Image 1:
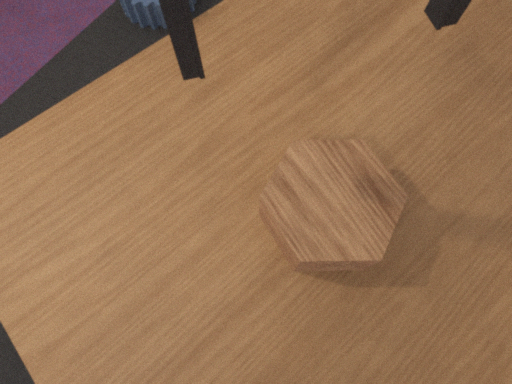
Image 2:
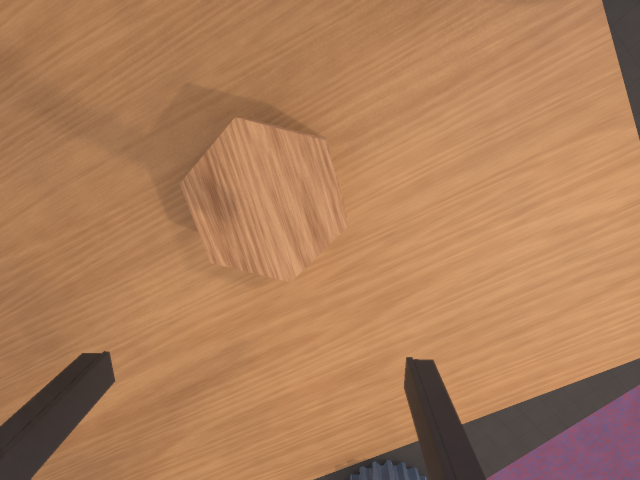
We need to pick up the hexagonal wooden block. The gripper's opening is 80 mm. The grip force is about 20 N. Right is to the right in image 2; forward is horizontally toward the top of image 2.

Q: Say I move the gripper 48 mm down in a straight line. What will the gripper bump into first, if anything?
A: Nothing
